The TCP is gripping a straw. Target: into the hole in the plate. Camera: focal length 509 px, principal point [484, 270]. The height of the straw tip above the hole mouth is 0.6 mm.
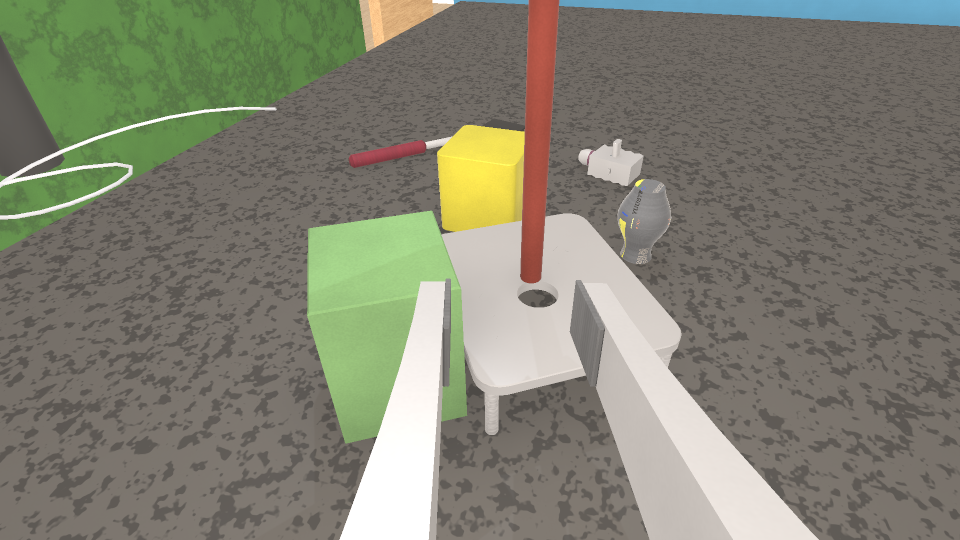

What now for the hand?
Move the straw 3.3 mm to the right and 10.4 mm toward the viewer. Then slide it straight in.
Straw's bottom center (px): [530, 276]
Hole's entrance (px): [537, 293]
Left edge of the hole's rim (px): [516, 292]
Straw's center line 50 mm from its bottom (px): [535, 170]
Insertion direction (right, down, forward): [0.01, 0.79, 0.61]
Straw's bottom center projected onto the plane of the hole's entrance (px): [530, 277]
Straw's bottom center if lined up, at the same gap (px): [537, 292]
